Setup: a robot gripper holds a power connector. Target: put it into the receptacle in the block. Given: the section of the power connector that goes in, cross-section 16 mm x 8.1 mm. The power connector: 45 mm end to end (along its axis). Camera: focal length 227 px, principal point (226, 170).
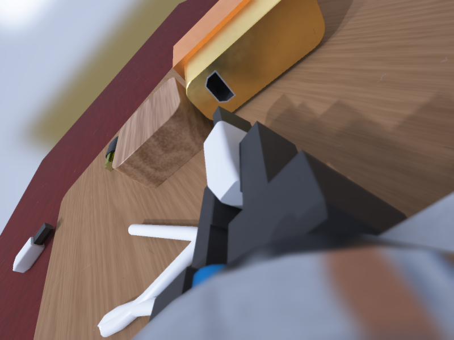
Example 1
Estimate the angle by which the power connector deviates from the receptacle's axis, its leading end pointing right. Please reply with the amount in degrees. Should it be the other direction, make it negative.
1
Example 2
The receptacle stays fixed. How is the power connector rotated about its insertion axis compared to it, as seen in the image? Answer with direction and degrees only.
counterclockwise 20 degrees
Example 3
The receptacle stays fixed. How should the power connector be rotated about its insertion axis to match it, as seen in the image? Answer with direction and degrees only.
clockwise 20 degrees
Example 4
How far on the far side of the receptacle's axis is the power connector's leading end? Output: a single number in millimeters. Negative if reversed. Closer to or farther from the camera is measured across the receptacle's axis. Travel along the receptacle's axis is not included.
-0.1
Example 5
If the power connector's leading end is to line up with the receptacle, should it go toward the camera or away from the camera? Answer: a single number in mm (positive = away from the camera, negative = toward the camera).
0.1
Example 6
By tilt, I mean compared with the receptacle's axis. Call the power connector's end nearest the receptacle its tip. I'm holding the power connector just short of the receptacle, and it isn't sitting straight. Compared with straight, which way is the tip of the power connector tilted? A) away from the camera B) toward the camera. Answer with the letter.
A
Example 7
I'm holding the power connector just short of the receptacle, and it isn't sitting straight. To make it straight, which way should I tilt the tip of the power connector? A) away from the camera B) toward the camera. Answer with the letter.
B
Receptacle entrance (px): (219, 89)
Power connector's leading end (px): (229, 121)
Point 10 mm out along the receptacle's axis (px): (221, 97)
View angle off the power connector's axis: 30°
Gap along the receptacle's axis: 33.8 mm
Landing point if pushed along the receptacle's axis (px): (218, 88)
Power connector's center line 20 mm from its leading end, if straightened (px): (238, 149)
